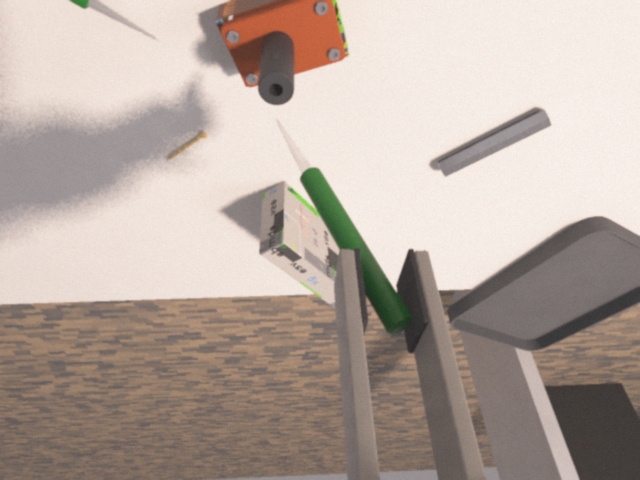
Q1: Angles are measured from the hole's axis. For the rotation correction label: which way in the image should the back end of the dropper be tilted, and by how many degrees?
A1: Left, 23°
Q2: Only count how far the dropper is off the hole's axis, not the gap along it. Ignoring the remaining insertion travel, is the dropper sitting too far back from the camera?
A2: Yes.
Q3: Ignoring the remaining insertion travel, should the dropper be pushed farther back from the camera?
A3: No.
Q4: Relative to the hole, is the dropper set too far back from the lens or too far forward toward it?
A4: Too far back from the lens, 7.9 mm.
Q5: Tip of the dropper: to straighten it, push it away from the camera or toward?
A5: Away
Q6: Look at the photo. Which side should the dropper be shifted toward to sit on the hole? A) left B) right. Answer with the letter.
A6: A
